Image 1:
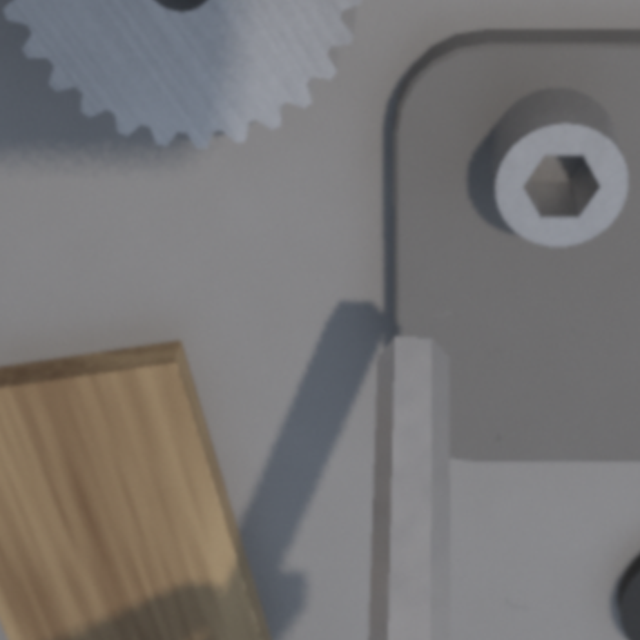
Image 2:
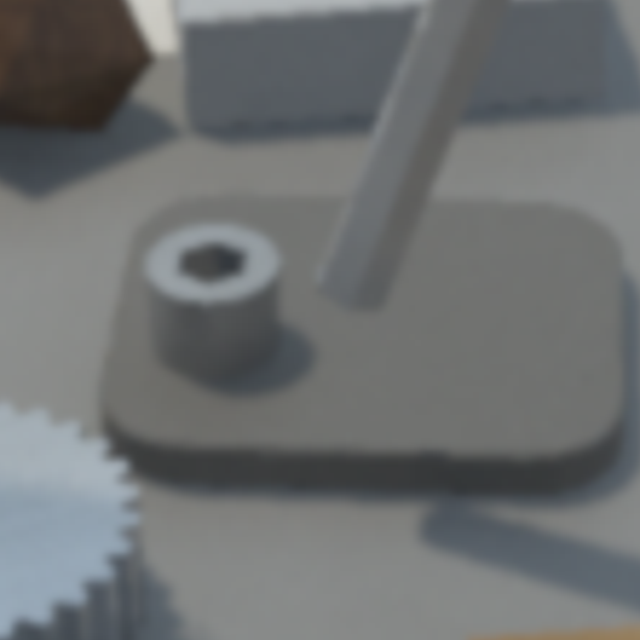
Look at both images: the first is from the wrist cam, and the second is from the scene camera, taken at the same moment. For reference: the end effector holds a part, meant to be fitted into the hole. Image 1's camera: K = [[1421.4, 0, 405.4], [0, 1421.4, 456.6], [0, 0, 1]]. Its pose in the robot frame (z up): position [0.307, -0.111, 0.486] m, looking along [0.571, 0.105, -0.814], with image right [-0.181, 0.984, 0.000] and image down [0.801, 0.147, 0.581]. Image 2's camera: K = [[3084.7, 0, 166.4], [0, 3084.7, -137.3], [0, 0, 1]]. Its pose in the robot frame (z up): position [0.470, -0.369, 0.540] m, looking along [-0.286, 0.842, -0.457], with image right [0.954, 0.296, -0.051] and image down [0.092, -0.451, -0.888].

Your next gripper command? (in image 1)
Tilt the part's tail end 3° right and 19° to the near side, pivoting on its leading end. Shift the part 19.7 mm right and 15.6 mm to the near side. Then push it straight in.
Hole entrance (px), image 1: (561, 186)
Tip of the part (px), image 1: (413, 353)
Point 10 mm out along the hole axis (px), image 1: (569, 224)
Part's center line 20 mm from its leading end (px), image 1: (411, 490)
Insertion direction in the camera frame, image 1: [0.00, -0.58, 0.81]
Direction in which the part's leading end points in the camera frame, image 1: [0.01, -0.82, 0.58]
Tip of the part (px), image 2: (350, 291)
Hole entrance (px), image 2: (212, 262)
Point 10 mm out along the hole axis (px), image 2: (208, 192)
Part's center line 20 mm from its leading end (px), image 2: (406, 151)
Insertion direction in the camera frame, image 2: [0.05, 0.89, 0.46]
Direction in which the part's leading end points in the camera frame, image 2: [-0.28, 0.83, 0.49]
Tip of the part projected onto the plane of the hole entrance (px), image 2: (352, 356)
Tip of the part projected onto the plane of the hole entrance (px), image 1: (413, 317)
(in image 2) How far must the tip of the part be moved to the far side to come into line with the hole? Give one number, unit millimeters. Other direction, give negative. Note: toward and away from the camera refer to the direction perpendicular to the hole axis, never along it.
19.5
